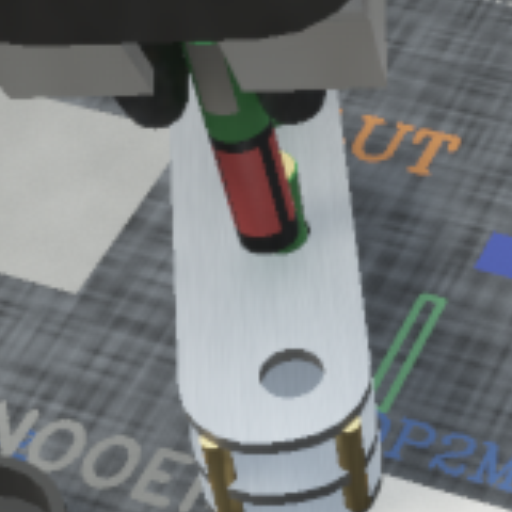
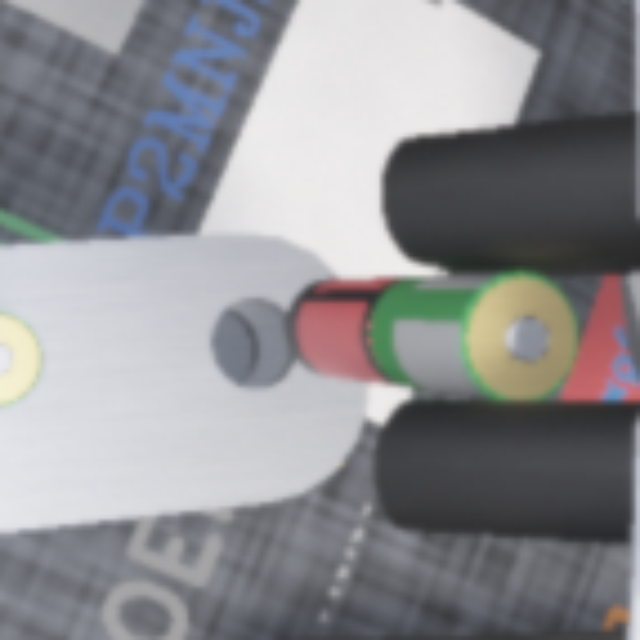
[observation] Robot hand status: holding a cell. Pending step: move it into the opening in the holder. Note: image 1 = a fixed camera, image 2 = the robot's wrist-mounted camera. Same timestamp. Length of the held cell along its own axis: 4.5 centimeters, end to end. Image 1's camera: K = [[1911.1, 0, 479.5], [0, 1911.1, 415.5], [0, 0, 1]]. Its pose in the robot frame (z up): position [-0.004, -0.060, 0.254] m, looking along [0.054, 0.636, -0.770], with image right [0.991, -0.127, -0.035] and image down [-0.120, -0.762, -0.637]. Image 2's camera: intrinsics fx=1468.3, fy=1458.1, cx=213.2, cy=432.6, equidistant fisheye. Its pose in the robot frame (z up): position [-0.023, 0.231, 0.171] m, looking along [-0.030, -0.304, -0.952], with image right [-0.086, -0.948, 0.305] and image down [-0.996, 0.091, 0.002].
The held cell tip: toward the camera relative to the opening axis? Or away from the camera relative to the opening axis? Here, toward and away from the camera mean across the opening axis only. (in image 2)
toward
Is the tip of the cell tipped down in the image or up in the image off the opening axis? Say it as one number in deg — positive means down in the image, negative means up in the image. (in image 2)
-4
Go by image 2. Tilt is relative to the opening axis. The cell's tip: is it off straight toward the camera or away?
Away, by 3°.
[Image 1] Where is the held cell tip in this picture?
[269, 234]
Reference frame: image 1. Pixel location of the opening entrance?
[291, 372]
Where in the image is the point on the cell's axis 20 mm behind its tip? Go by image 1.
[244, 143]
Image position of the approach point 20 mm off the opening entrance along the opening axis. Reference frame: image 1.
[278, 296]
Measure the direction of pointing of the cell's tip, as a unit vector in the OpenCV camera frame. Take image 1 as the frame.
[0.12, 0.66, 0.74]
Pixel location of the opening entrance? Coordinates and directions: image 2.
[255, 343]
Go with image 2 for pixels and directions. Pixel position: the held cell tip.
[330, 327]
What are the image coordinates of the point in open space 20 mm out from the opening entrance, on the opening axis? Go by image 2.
[313, 333]
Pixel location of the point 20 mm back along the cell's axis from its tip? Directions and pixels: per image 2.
[404, 331]
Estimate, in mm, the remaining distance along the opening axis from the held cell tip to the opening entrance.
32 mm
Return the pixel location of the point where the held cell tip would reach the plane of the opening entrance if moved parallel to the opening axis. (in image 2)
[233, 344]
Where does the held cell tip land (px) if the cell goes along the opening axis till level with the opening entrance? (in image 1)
[290, 361]
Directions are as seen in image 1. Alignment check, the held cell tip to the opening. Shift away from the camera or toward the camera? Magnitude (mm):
toward, 3 mm
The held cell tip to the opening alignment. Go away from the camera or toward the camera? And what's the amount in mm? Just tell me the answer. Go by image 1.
toward, 3 mm
